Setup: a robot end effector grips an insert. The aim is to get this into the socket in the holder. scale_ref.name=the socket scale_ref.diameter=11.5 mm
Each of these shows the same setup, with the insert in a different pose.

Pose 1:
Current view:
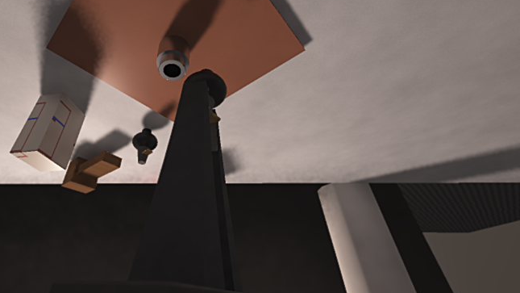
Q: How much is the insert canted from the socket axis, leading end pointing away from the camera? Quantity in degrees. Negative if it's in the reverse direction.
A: 0
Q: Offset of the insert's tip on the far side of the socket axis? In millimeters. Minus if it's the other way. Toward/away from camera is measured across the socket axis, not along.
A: -1.3
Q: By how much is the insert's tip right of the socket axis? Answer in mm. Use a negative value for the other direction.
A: 21.5
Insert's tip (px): [206, 74]

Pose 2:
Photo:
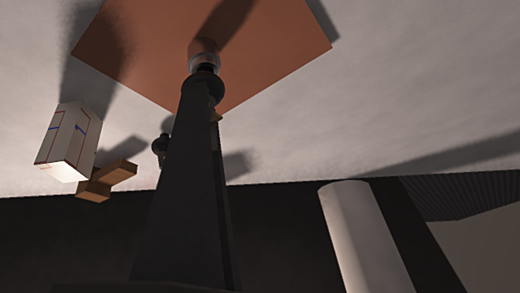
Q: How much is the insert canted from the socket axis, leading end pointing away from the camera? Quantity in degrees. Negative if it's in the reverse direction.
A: 0
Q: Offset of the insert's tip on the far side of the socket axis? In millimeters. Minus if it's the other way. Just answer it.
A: 0.6
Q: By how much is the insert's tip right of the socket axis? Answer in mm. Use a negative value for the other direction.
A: -2.3
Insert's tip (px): [201, 75]

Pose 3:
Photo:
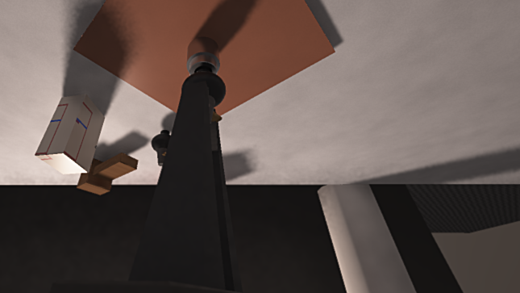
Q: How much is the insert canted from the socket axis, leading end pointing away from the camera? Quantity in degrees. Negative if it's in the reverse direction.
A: 0
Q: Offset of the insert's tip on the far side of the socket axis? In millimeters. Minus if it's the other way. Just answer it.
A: 0.0
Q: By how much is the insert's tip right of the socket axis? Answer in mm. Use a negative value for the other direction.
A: 0.0
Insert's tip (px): [203, 74]

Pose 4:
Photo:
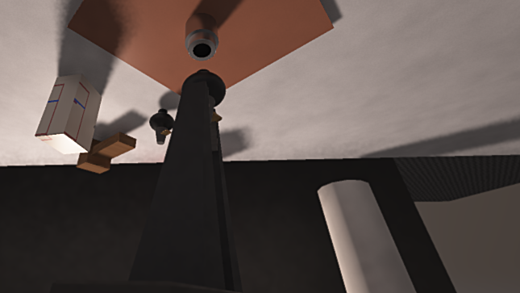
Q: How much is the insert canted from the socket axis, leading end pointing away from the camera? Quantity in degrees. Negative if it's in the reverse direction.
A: 5
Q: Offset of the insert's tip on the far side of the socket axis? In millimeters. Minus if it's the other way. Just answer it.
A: 7.7
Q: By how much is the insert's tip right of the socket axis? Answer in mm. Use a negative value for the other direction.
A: 0.2
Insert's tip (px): [203, 74]

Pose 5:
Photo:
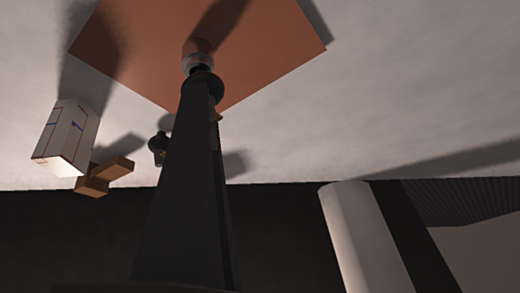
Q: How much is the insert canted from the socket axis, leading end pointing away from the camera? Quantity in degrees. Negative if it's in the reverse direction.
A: 0
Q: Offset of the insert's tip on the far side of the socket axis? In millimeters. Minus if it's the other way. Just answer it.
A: -0.4
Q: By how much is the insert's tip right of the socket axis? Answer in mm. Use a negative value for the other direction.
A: 1.8
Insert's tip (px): [200, 75]

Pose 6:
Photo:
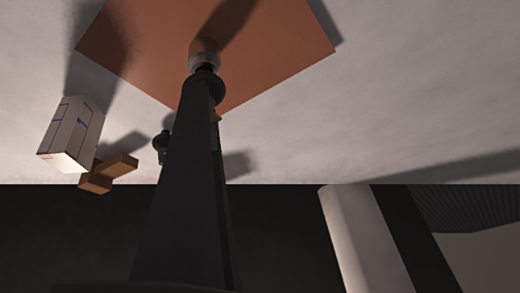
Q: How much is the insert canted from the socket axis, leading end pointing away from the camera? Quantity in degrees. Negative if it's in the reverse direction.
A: 0
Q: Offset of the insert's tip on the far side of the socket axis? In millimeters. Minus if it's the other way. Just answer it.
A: -0.1
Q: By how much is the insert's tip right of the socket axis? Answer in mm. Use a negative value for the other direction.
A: -0.4
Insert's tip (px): [203, 74]

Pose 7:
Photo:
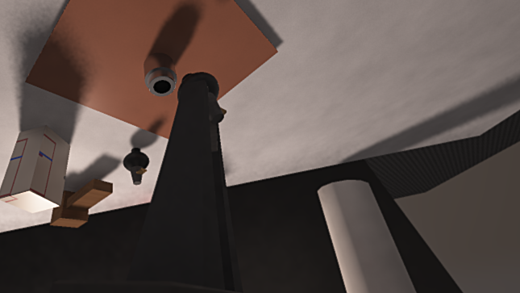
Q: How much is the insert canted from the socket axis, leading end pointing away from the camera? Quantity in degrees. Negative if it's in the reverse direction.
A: 2
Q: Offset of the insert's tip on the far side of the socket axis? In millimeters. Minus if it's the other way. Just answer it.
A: -4.3
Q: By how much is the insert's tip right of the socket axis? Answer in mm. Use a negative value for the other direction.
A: 17.4
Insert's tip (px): [188, 79]

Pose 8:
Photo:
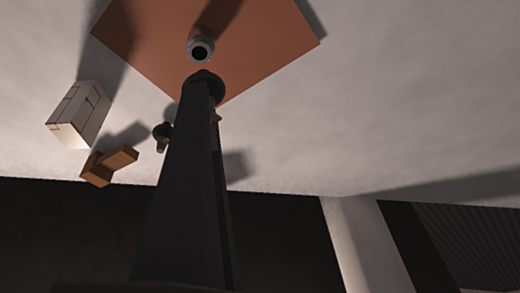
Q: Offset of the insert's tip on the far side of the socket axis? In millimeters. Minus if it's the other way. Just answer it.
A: -1.8
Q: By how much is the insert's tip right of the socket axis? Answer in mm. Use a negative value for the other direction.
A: 4.3
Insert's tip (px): [203, 74]
